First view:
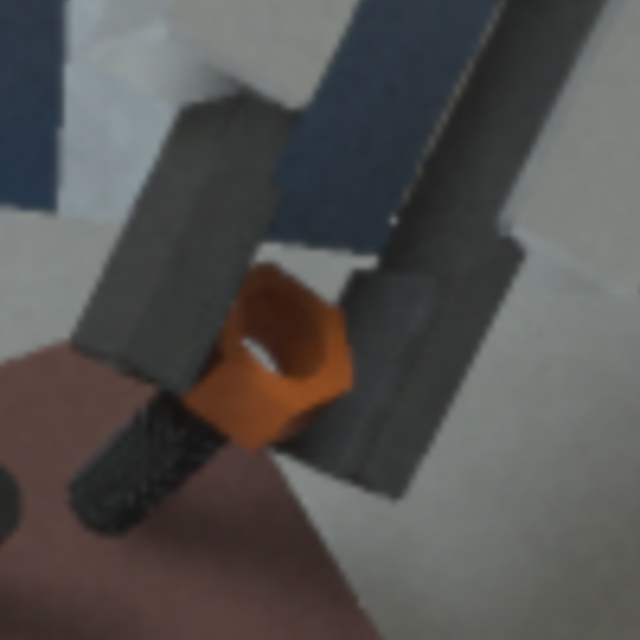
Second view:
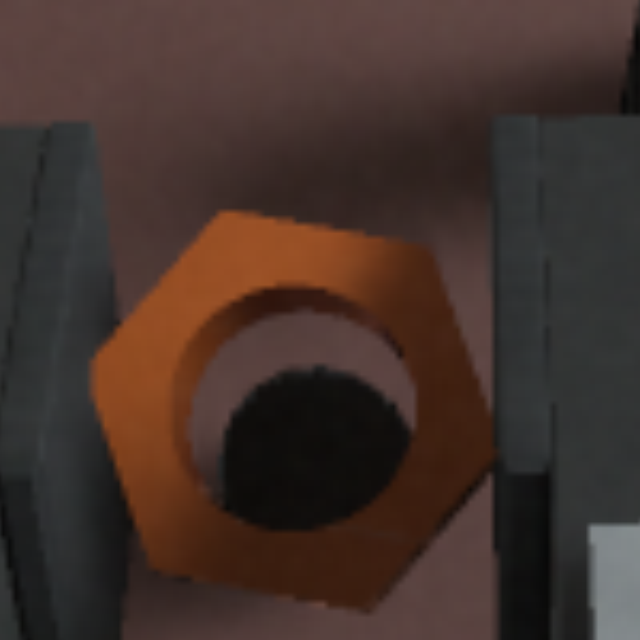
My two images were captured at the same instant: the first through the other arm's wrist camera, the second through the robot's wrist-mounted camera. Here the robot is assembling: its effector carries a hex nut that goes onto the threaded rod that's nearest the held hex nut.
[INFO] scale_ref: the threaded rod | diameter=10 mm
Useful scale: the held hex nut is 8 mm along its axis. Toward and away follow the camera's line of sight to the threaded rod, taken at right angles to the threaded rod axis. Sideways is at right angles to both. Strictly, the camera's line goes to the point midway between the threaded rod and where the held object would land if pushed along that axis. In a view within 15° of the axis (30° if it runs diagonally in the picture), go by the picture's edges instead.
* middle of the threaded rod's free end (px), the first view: [203, 406]
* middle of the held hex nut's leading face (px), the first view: [239, 377]
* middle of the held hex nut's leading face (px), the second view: [305, 426]
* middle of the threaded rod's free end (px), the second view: [315, 463]
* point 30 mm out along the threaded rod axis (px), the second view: [267, 371]
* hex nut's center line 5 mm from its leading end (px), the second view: [297, 415]
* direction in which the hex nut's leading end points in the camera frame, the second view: [0.03, 0.22, 0.97]
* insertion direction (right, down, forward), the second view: [0.03, 0.26, 0.96]
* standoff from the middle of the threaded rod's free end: 8 mm
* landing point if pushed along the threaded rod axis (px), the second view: [315, 447]
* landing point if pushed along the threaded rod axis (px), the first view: [202, 412]
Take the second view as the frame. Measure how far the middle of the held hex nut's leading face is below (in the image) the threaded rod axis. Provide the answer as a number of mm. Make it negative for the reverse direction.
-1
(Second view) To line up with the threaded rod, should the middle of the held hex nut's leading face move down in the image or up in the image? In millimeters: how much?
1 mm down
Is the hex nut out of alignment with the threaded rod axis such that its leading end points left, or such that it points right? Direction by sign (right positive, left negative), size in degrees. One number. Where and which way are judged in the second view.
+0.1
